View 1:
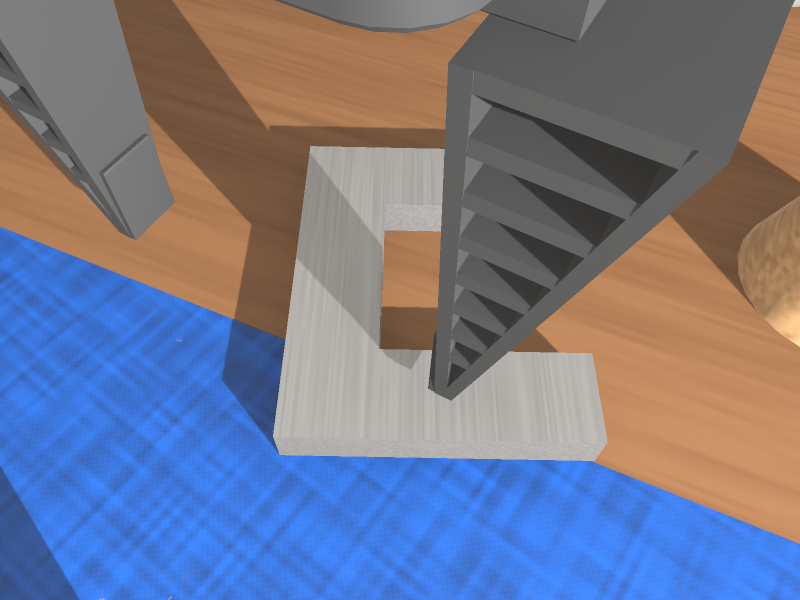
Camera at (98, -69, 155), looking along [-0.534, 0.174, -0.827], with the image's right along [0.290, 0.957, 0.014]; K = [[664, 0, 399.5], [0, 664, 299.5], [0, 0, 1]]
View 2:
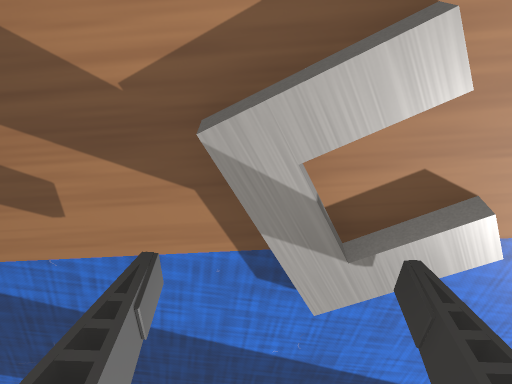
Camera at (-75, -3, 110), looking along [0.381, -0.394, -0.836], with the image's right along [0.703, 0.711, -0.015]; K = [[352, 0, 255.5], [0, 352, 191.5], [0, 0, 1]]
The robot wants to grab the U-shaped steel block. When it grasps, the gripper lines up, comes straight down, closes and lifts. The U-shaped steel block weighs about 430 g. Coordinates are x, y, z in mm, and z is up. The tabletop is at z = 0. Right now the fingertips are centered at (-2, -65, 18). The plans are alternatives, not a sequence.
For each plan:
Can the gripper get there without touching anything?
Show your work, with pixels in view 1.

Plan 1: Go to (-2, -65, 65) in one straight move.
Path of the gripper's tip: (290, 287) to (260, 148)
Height above the table: 18 mm to 65 mm
Nothing is in the way.
Answer: Yes

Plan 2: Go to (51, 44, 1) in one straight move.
Path of the gripper's tip: (290, 287) to (752, 387)
Height above the table: 18 mm to 1 mm
After 48 mm, a finger hits the U-shaped steel block at (339, 239).
Answer: No
